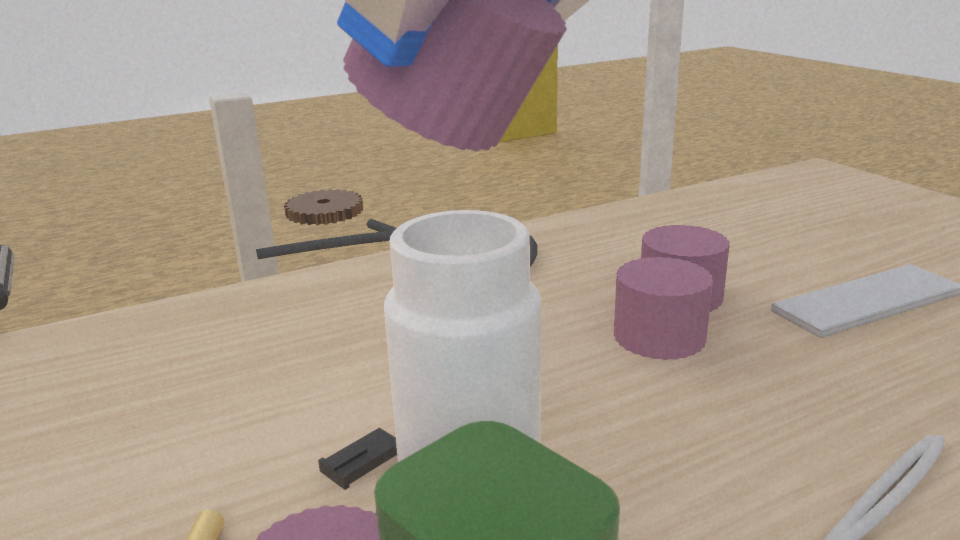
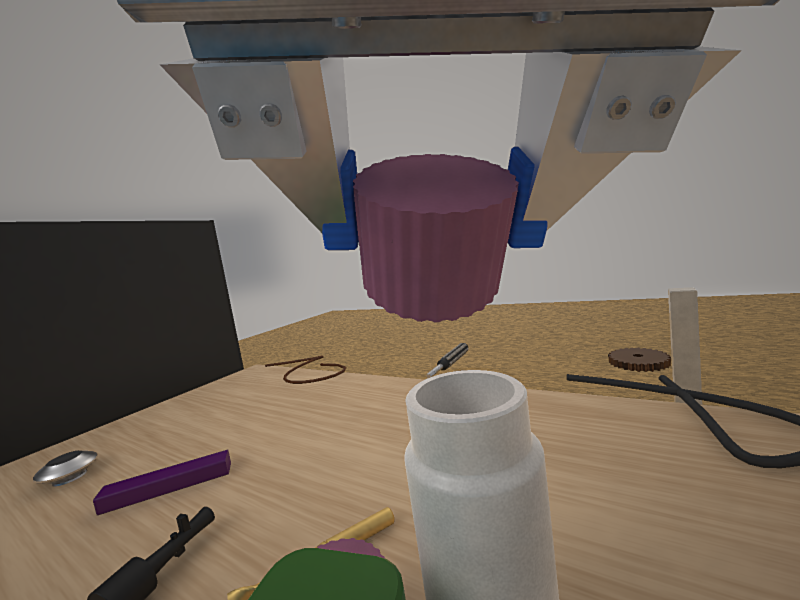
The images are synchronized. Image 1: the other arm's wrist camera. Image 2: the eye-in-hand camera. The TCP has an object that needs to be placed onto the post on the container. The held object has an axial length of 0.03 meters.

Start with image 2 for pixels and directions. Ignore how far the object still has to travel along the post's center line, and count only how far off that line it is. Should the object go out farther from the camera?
No

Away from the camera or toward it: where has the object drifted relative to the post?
Away from it

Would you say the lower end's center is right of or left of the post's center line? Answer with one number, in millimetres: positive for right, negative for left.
-6

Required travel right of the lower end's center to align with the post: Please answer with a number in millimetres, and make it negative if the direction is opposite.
6

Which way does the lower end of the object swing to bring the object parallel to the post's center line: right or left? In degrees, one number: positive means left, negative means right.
-8.9

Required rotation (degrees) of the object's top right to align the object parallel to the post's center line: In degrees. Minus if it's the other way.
-8.9

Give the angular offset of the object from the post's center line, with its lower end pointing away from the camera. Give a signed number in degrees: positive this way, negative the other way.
30.4

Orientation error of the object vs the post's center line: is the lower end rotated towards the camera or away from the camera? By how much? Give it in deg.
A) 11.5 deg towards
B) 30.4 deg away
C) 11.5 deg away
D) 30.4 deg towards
B

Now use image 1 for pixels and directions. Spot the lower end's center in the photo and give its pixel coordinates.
(424, 97)

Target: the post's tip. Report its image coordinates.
(459, 233)

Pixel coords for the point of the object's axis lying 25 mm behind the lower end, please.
(474, 1)

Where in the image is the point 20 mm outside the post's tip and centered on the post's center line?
(456, 157)

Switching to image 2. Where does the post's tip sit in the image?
(463, 390)

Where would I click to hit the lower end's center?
(430, 276)

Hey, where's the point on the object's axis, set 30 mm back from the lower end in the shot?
(434, 179)

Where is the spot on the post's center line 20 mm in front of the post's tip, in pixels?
(455, 326)

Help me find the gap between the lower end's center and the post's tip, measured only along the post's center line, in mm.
35 mm

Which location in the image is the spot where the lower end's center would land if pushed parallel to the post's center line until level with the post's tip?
(445, 387)

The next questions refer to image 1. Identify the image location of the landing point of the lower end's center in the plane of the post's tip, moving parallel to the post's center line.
(433, 236)

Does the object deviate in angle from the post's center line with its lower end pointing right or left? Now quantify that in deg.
Left, 29.0 deg

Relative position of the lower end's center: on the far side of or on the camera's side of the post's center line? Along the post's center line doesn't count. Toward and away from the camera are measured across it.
Camera's side
